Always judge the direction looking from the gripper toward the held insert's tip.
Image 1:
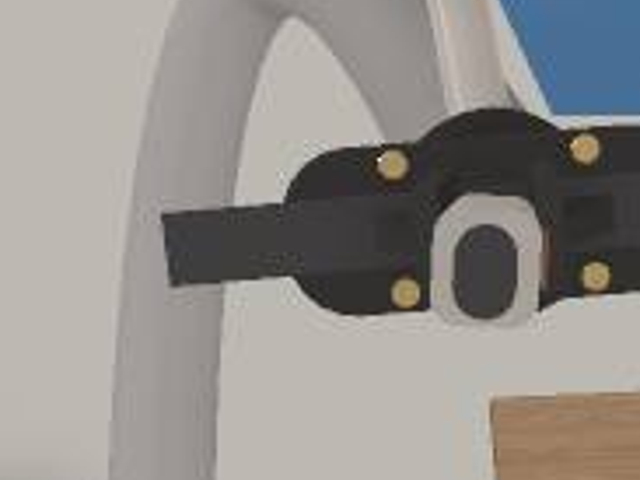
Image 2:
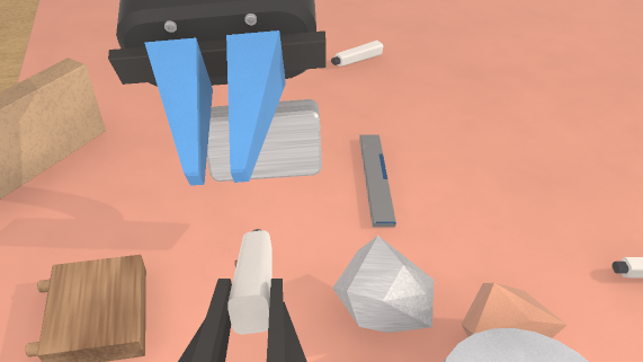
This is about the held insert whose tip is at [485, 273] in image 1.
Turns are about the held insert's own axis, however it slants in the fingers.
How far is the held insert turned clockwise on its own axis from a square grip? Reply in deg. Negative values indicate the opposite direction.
-8

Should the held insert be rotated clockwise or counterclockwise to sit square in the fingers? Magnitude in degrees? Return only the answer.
clockwise, 8°
